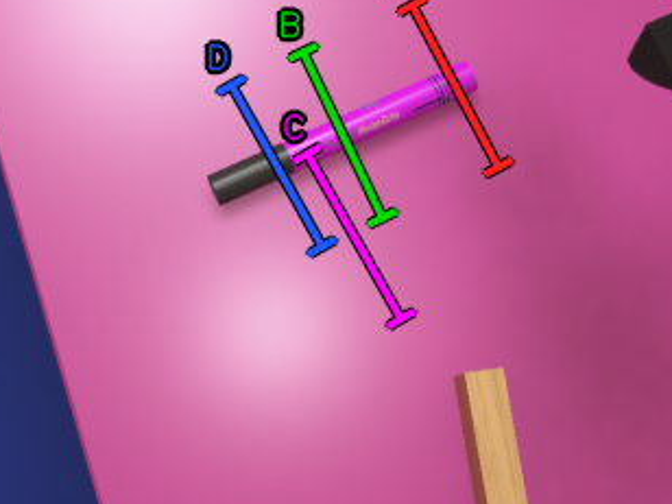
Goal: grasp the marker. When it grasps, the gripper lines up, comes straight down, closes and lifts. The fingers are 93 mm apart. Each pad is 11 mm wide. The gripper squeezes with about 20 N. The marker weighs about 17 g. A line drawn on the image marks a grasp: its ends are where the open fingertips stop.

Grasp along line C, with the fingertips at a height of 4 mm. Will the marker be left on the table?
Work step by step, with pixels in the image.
Open fingertips: [307, 153] and [401, 318]
Way in: a finger hits the marker at [316, 141].
Answer: Yes
